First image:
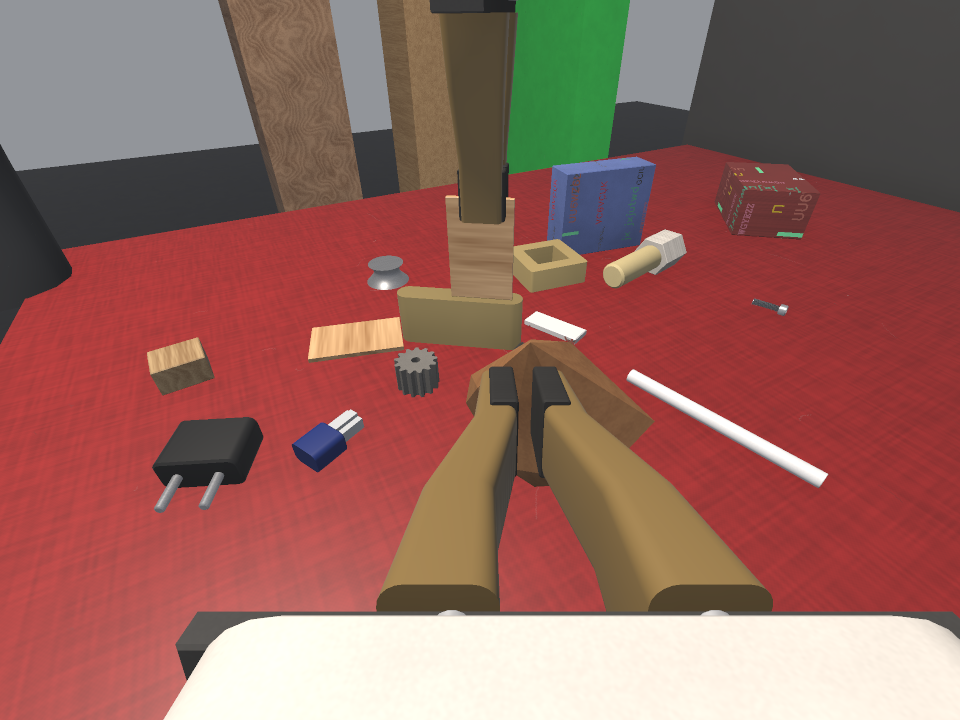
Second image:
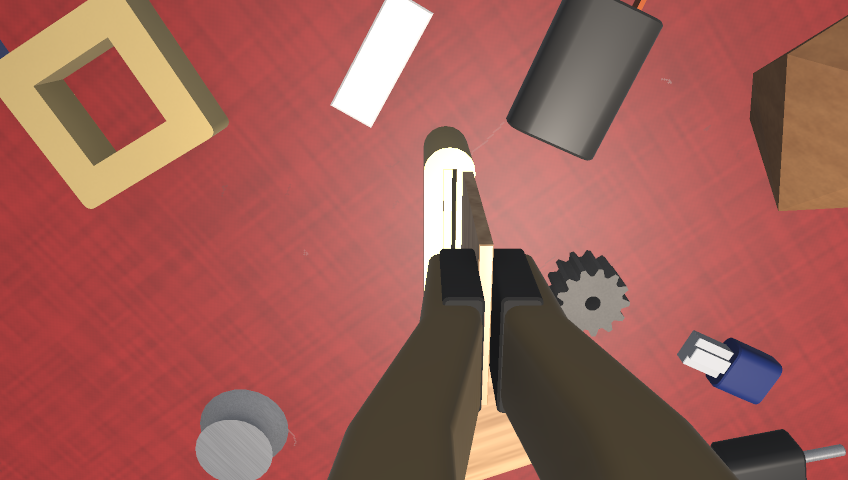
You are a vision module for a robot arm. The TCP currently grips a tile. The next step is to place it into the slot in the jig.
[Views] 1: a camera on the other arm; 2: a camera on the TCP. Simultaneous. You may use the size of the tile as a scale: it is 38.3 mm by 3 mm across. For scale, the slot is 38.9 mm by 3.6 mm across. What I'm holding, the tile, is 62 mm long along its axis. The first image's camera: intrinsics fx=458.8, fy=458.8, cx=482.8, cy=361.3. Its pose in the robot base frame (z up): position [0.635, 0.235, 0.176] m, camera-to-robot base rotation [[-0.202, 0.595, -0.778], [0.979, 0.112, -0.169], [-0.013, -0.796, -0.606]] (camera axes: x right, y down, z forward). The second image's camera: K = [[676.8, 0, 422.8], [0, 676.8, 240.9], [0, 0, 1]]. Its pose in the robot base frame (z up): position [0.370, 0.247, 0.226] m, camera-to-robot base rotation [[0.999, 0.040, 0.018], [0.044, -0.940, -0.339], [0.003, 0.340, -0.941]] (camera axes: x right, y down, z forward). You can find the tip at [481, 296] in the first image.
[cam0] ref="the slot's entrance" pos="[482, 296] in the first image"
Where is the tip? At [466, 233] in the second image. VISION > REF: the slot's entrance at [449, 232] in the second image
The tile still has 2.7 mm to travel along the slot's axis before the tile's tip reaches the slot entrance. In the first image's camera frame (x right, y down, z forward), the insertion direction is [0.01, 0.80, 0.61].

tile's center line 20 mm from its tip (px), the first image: [481, 267]
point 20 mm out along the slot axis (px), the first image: [481, 268]
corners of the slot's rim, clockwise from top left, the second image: [444, 169], [456, 169], [454, 290], [442, 290]
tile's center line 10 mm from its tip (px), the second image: [468, 244]
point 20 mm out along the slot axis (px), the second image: [452, 255]
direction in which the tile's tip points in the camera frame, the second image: [0.00, -0.34, 0.94]
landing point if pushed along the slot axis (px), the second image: [465, 230]
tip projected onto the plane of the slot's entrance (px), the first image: [481, 300]
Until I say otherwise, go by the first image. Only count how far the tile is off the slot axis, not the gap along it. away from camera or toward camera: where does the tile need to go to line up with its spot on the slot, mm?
away from camera, 5 mm
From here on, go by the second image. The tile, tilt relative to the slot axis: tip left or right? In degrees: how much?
right, 0.2°
